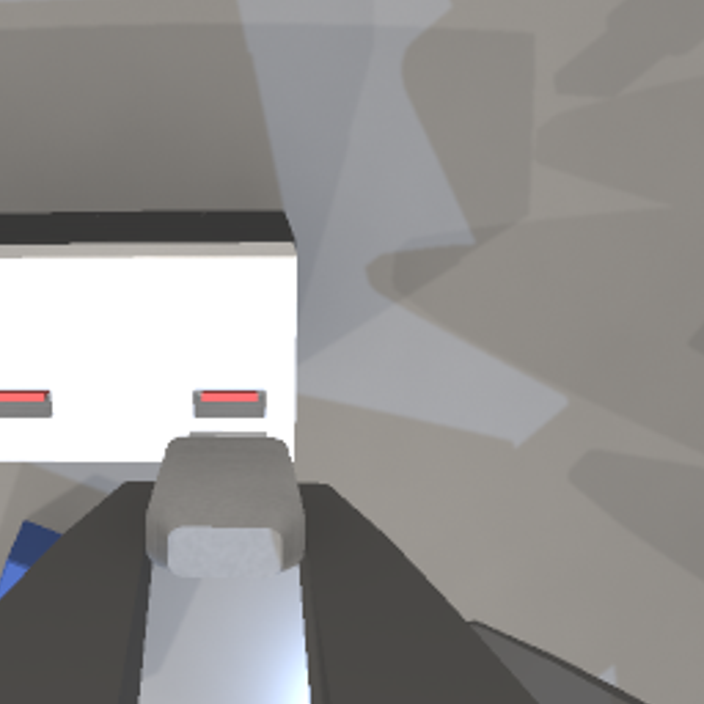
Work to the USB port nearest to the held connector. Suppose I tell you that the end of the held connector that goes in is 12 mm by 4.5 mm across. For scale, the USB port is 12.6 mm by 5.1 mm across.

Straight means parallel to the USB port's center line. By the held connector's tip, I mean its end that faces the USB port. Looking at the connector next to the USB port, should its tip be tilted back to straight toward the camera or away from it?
Its tip should be tilted back toward the camera.
